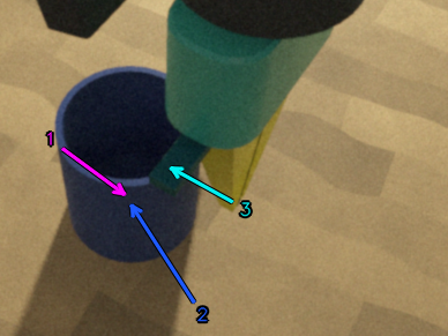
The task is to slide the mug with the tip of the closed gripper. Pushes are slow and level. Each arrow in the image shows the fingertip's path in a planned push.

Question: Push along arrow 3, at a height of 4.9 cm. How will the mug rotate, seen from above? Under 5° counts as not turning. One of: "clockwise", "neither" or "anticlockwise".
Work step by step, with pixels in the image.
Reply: The push goes from (231, 201) to (171, 168).
In the image, it goes mostly left.
The center of mass is at (139, 165). Projected to the push's height, it's at (138, 149).
The push's line passes through the center of mass.
Pushing left, through the center of mass, slides it with almost no turn.
Answer: neither
